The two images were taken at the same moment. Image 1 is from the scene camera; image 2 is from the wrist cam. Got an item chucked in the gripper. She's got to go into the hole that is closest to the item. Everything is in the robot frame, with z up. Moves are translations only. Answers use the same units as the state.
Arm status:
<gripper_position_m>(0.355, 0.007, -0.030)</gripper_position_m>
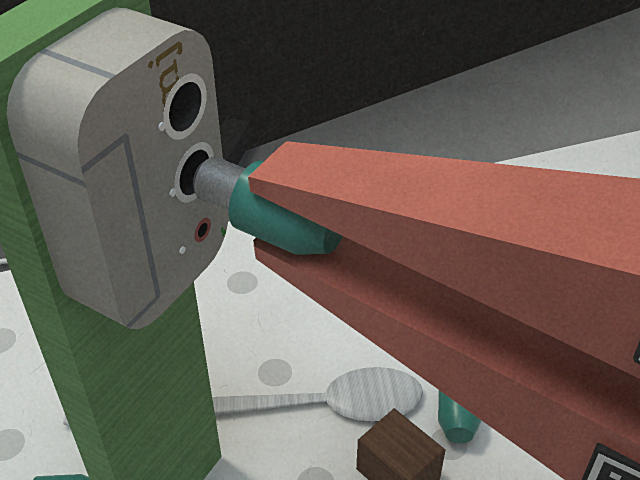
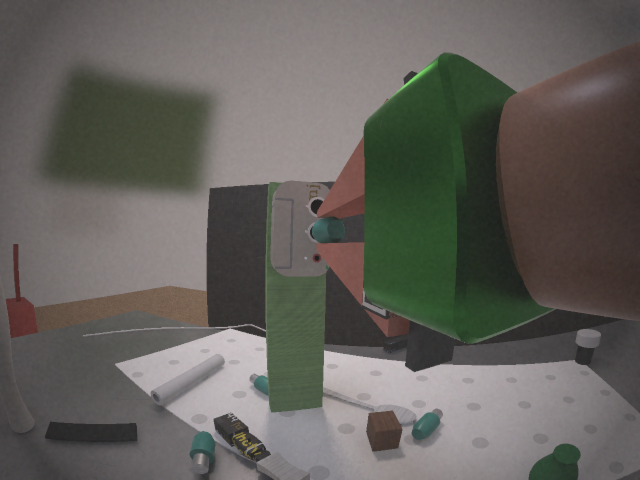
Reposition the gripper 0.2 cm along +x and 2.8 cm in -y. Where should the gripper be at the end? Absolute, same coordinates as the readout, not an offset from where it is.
(0.357, -0.021, -0.030)
